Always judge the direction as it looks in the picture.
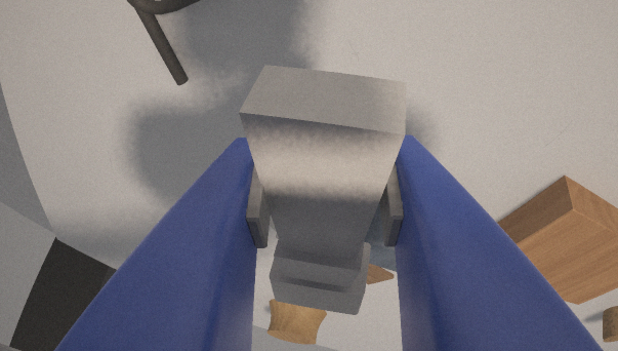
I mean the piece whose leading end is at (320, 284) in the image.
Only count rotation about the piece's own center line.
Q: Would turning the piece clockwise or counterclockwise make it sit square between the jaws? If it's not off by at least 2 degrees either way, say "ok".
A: counterclockwise
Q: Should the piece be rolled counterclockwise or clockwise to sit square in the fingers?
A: counterclockwise
